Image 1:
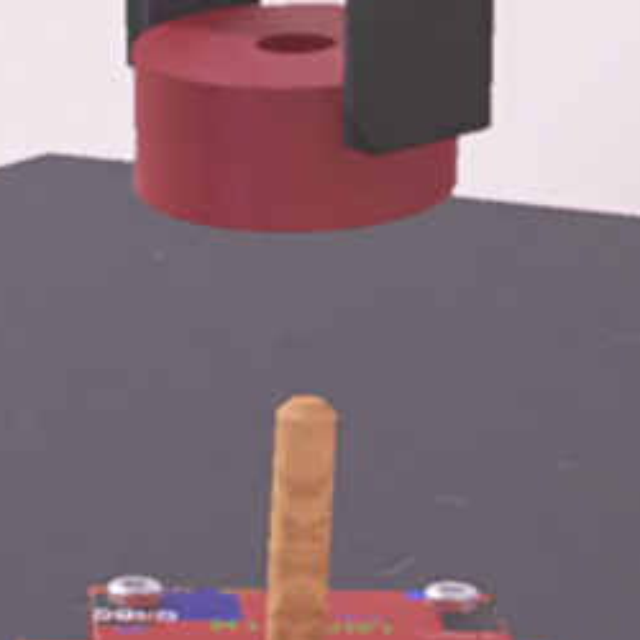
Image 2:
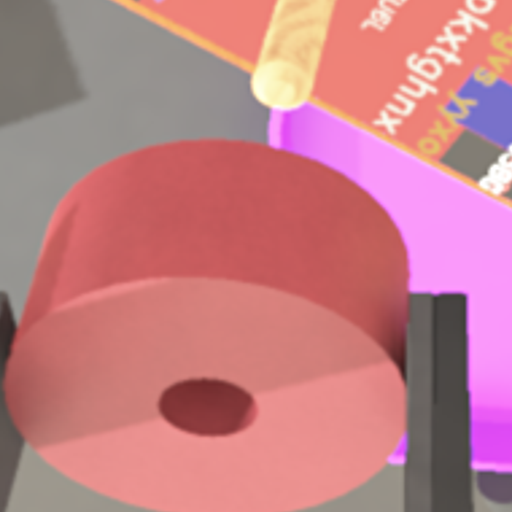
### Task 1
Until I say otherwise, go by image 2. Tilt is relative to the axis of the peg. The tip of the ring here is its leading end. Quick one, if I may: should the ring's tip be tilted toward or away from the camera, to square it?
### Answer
Away
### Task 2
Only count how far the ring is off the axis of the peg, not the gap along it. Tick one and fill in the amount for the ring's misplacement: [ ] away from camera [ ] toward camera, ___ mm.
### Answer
Away from camera, 3 mm
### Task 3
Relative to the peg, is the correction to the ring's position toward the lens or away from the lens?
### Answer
Toward the lens
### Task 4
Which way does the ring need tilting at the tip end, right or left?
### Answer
Right
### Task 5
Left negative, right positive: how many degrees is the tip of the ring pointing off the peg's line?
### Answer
-6°
